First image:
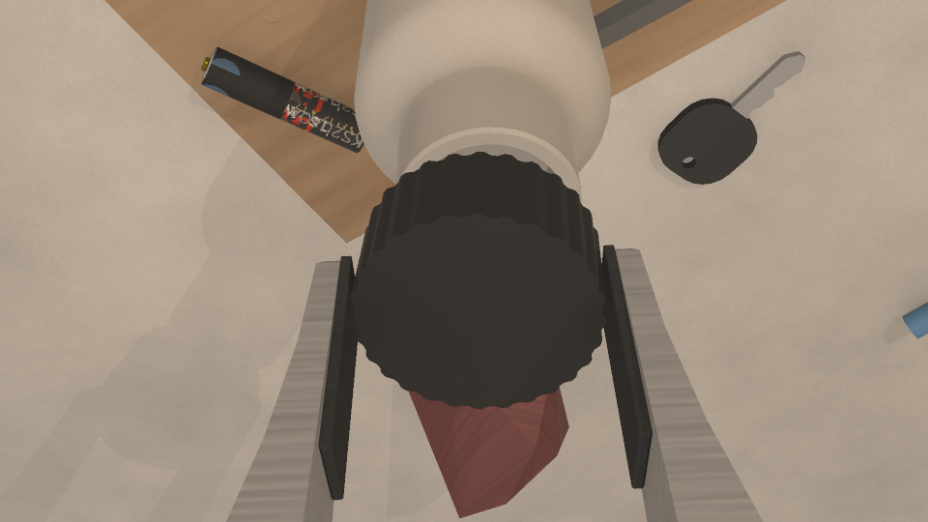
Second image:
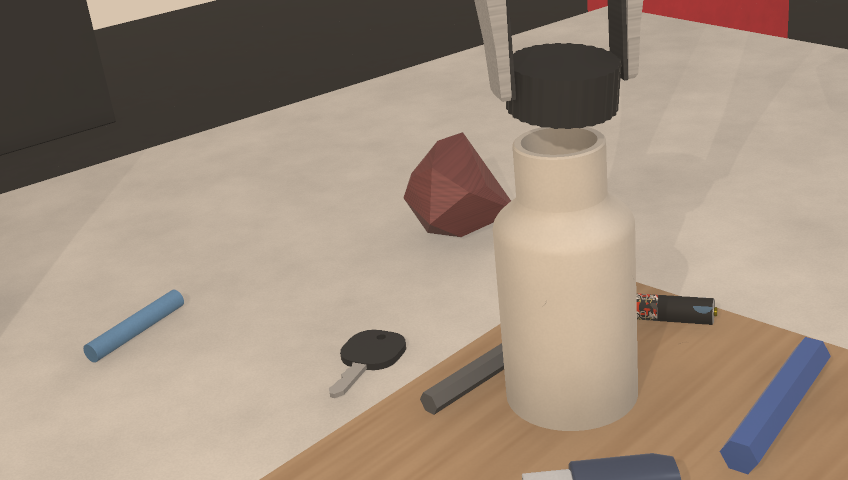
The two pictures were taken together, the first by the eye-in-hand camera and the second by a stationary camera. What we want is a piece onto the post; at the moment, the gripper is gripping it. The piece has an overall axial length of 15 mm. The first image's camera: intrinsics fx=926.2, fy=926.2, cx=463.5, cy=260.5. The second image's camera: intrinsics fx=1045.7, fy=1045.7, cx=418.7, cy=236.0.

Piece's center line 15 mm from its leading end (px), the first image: [477, 317]
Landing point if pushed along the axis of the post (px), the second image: [563, 139]
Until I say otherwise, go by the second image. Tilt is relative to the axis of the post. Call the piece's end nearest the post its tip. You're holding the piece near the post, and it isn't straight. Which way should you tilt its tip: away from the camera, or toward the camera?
toward
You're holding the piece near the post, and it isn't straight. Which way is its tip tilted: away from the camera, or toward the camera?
away
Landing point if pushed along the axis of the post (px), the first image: [479, 207]
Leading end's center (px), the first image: [481, 253]
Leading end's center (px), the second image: [561, 107]
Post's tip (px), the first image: [488, 208]
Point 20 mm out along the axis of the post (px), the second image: [555, 81]
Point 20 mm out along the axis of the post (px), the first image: [493, 293]
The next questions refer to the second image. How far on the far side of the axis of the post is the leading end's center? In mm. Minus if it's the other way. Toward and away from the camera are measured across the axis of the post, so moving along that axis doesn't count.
0.3
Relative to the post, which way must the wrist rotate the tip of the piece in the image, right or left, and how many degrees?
Right, 5 degrees
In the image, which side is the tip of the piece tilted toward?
Left
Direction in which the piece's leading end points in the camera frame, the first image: [0.05, -0.61, 0.79]
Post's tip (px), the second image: [558, 140]
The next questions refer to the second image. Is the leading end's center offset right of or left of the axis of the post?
Right
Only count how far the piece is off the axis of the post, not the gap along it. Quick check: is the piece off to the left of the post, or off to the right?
It's off to the right.
